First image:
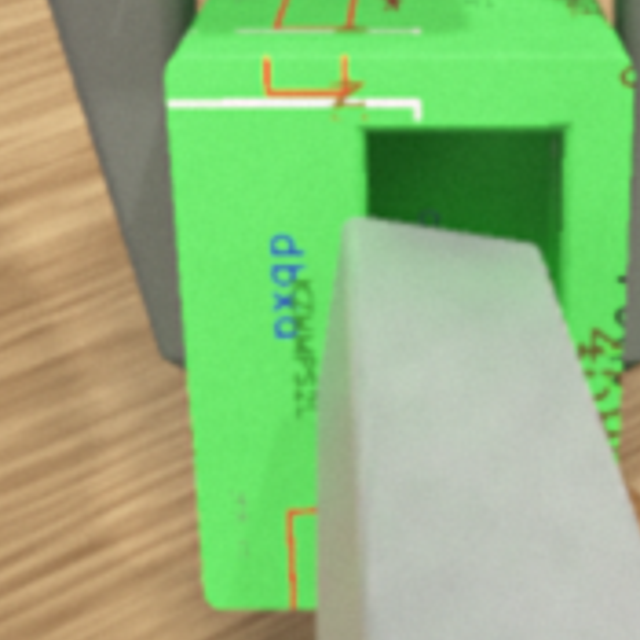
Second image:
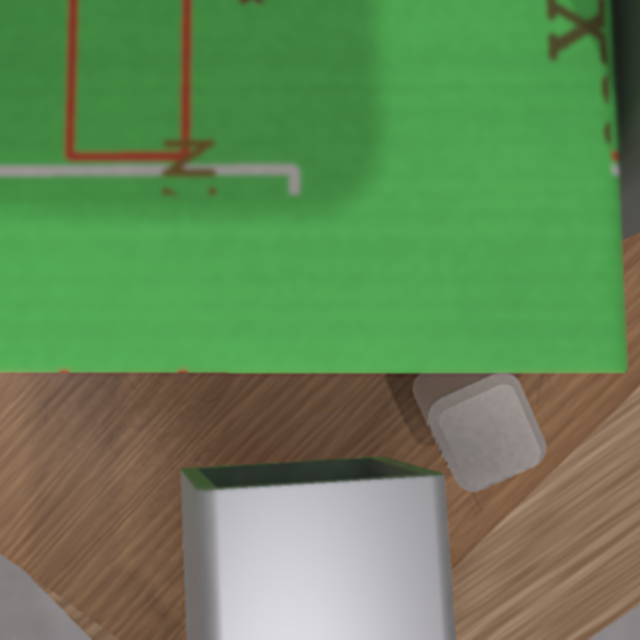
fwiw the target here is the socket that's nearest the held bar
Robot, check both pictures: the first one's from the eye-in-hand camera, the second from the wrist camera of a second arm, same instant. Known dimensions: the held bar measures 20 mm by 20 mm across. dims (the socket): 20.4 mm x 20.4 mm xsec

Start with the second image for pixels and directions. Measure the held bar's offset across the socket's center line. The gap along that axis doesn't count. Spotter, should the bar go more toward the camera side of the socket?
Yes
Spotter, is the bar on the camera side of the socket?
No
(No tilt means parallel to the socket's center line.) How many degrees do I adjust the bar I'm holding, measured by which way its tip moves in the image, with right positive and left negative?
3°
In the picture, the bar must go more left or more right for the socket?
More right
